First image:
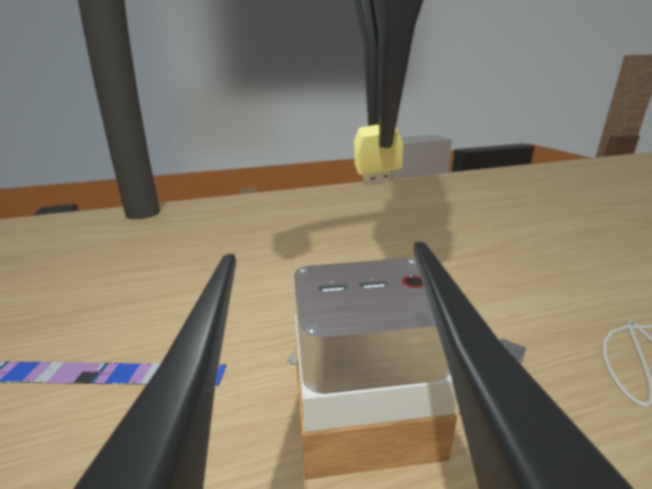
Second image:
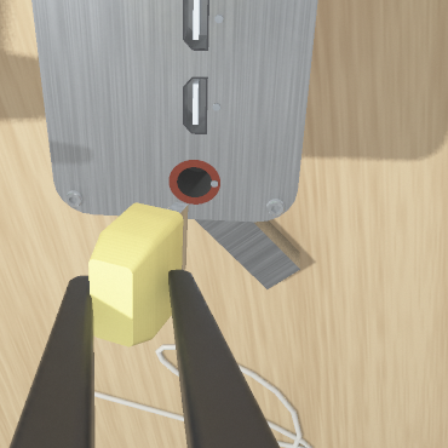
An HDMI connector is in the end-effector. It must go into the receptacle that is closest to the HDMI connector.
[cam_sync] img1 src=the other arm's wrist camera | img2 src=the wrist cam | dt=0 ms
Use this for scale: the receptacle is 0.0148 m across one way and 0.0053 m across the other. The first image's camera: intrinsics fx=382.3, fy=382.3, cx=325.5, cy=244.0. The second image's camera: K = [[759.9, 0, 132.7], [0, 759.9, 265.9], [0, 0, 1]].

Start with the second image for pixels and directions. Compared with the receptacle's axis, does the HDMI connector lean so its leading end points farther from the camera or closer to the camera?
farther
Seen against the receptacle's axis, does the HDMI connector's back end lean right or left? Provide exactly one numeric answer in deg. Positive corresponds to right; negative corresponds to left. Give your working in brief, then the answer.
Leading end at (177, 234)
20 mm back along its center line: (130, 283)
If it were straight, that would be at (165, 299)
The difference has a component of 37.3 px left
At about 5.72 px/mm, that's 37.3 / 5.72 = 6.5 mm
Its back end leans asin(6.5 / 20) = 19° that way, so its leading end points right
Final answer: -19
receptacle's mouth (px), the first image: (374, 284)
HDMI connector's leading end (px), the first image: (378, 182)
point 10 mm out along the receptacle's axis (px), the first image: (374, 268)
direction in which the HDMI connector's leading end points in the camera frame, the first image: [0.09, 0.71, 0.70]
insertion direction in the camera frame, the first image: [0.02, 0.90, 0.43]
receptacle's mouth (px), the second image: (195, 106)
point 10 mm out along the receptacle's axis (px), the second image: (192, 124)
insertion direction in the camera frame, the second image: [0.14, -0.60, 0.78]
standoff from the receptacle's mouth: 56.9 mm
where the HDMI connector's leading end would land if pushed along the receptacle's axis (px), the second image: (198, 106)
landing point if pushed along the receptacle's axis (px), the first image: (373, 284)
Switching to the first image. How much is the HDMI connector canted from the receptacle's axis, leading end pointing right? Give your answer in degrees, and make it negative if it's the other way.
2
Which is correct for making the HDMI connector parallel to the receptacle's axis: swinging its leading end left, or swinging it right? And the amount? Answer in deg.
2° left
